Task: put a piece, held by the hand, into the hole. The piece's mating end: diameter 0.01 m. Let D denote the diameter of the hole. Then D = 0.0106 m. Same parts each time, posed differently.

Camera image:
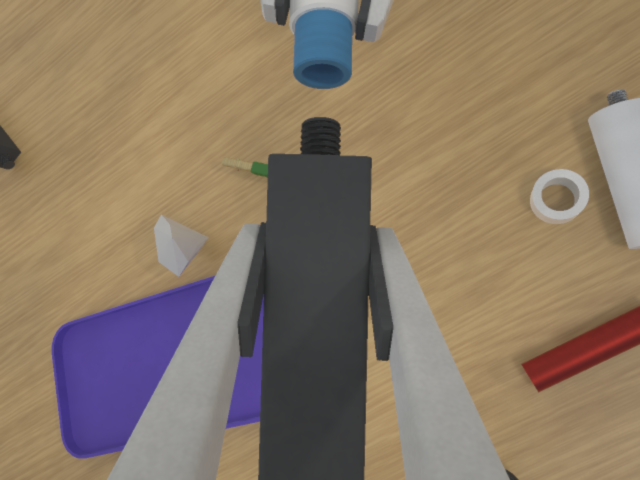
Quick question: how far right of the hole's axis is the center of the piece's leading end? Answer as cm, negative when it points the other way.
0.00

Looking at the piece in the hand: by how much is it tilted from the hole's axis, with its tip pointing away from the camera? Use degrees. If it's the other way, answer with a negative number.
0

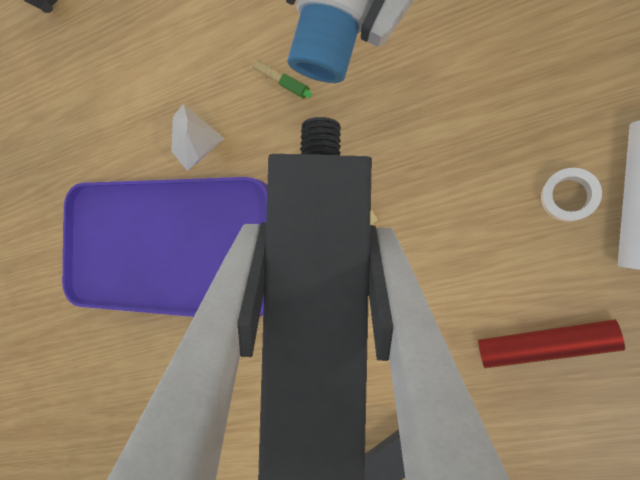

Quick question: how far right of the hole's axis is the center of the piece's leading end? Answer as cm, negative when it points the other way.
+0.48

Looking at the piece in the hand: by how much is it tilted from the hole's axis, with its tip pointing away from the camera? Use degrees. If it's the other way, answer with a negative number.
+15

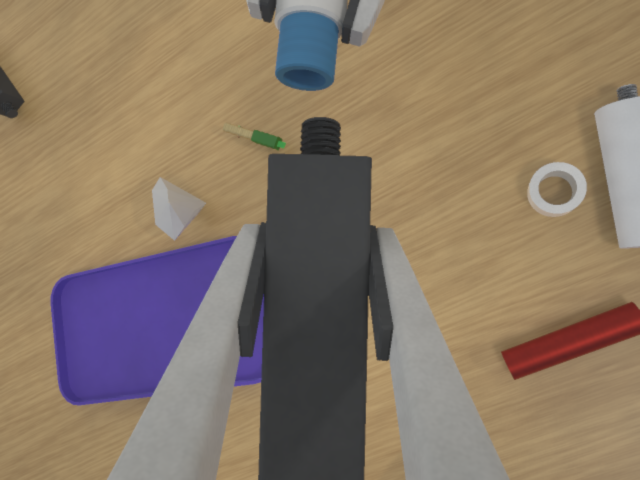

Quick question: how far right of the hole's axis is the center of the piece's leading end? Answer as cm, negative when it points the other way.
+0.52

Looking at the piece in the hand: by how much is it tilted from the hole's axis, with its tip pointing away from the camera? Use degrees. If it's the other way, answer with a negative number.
+5

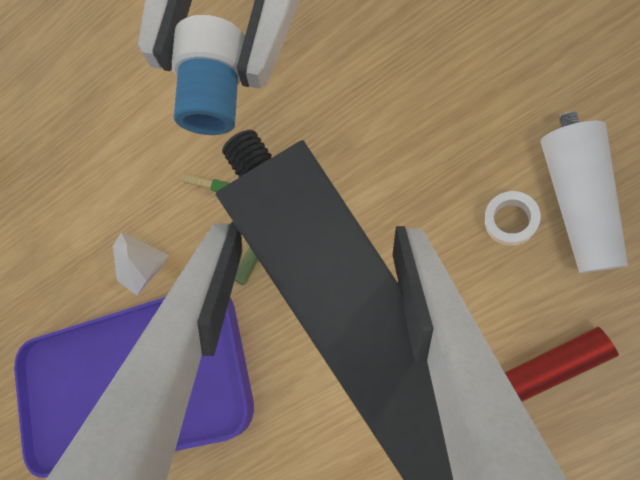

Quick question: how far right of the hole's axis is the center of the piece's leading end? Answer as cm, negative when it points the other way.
+0.84

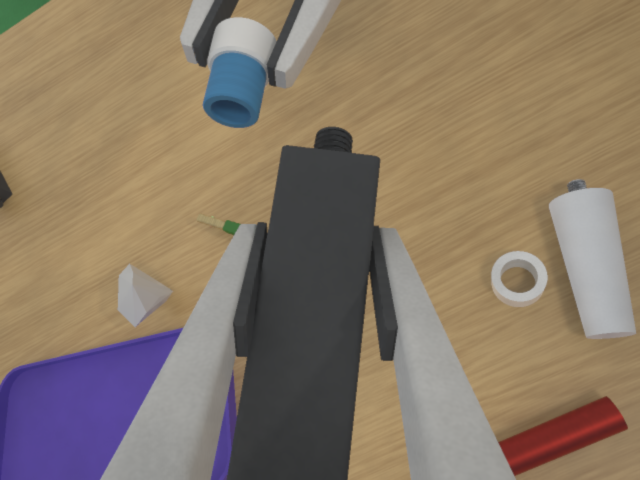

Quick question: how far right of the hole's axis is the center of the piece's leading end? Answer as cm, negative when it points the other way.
+2.74

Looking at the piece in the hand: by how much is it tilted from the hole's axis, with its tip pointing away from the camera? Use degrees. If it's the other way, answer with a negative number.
+4
